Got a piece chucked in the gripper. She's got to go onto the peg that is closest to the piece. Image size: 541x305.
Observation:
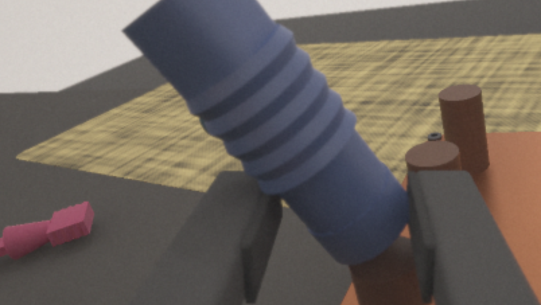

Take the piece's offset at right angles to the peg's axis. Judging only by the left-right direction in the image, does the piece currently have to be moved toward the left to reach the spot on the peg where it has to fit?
No

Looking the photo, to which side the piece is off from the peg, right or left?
Left

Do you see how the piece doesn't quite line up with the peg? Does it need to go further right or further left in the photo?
It needs to go further right.

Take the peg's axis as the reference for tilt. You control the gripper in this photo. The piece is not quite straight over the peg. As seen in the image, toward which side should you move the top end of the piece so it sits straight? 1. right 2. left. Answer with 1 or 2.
1

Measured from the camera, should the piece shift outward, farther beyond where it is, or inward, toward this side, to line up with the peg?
Inward

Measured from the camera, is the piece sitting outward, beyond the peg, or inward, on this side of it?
Outward

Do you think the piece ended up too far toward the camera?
No
